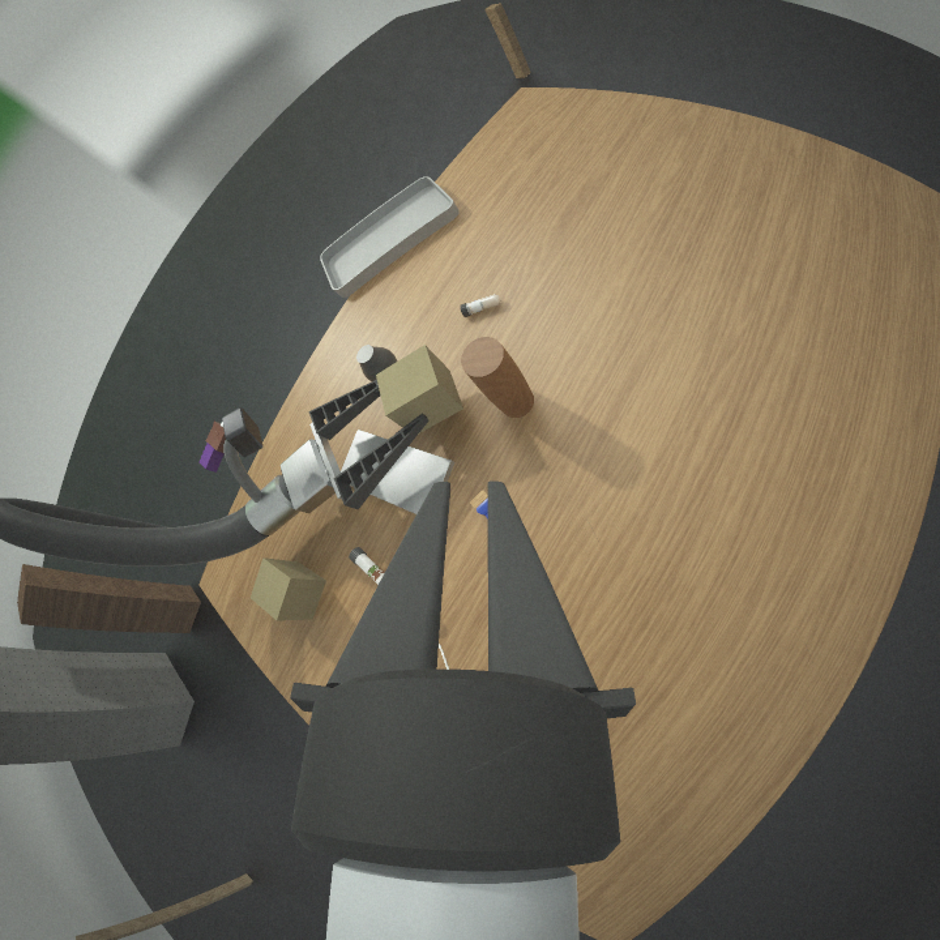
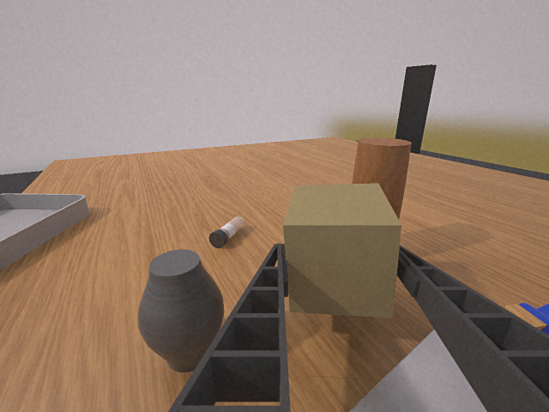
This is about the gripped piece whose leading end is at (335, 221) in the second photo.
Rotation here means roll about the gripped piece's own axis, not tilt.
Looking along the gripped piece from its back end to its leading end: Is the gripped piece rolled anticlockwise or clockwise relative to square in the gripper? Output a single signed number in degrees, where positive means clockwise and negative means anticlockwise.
-4.8
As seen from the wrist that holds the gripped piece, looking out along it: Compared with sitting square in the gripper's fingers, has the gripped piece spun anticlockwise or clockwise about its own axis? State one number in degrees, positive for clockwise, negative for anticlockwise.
-4.8
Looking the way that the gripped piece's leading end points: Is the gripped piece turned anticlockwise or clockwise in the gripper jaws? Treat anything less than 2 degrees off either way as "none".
anticlockwise
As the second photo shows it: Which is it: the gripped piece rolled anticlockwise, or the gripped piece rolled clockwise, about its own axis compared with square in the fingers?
anticlockwise
